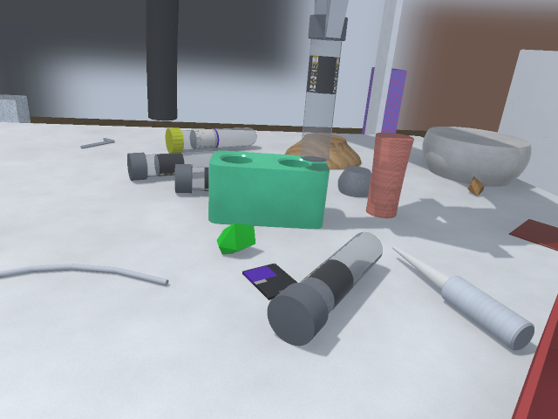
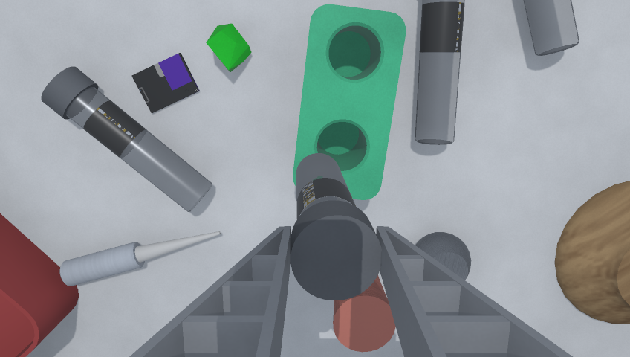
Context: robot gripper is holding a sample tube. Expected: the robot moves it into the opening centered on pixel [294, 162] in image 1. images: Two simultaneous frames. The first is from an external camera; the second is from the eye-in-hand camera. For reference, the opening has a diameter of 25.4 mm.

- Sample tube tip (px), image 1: (314, 159)
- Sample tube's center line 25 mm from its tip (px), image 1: (317, 126)
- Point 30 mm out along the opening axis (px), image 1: (298, 125)
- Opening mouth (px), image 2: (342, 147)
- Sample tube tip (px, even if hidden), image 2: (318, 174)
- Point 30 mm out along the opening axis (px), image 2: (345, 159)
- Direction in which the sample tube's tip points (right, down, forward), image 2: [-0.05, -0.25, 0.97]
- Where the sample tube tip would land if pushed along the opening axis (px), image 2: (317, 171)
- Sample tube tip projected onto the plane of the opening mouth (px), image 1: (313, 167)
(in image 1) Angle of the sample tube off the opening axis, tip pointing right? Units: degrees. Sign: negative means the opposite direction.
0
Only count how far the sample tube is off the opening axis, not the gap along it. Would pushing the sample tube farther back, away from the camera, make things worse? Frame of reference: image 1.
No
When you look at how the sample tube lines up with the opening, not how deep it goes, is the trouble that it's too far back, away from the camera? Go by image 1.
No
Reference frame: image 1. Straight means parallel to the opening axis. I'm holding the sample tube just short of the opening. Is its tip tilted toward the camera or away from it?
Toward the camera.
